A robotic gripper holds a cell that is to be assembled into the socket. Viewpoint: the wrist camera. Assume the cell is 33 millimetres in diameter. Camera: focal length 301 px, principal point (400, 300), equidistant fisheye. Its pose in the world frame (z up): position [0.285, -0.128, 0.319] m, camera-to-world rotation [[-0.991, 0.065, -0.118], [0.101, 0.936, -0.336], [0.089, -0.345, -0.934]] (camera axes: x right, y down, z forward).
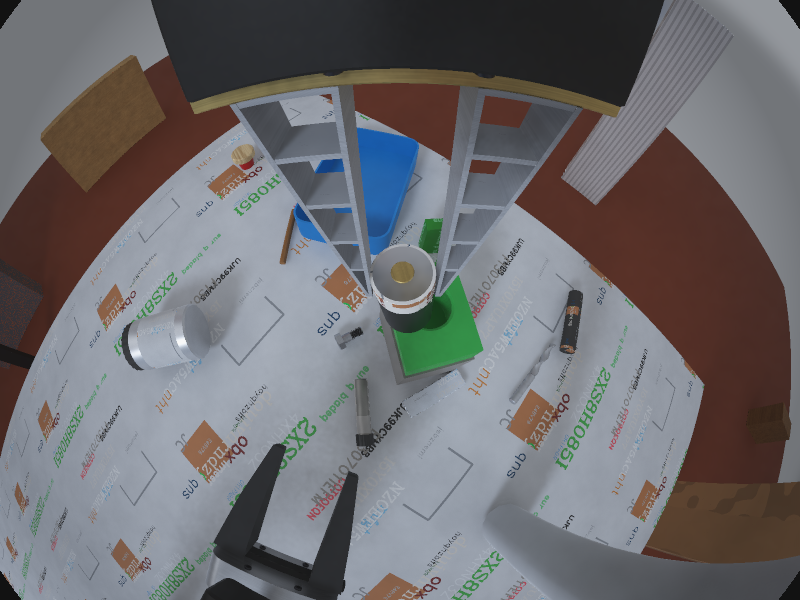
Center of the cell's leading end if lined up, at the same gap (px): (431, 299)
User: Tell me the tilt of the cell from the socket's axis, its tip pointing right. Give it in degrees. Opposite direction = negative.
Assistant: +4
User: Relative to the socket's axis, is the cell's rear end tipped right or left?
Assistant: Left
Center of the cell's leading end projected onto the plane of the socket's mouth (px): (407, 316)
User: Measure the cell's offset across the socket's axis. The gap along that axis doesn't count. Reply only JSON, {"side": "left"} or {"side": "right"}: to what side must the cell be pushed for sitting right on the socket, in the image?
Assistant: {"side": "right"}
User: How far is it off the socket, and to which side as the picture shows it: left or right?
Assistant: 15 mm to the left
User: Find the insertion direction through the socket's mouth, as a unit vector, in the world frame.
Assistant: [-0.09, -0.01, -1.00]
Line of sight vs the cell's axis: 17 degrees
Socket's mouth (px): (429, 306)
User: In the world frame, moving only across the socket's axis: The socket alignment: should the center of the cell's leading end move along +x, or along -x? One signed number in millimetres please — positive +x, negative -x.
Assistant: -17
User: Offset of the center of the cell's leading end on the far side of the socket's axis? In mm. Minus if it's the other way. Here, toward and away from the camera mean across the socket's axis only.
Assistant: -11
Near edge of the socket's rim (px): (425, 327)
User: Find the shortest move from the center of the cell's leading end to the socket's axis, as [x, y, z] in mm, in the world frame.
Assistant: [-17.1, -5.9, 1.6]
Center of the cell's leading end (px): (407, 309)
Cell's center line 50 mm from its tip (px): (403, 281)
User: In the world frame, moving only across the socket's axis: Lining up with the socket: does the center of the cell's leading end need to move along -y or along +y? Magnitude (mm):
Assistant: -y, 6 mm
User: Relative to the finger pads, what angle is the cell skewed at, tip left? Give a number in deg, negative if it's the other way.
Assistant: -4
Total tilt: 4 degrees
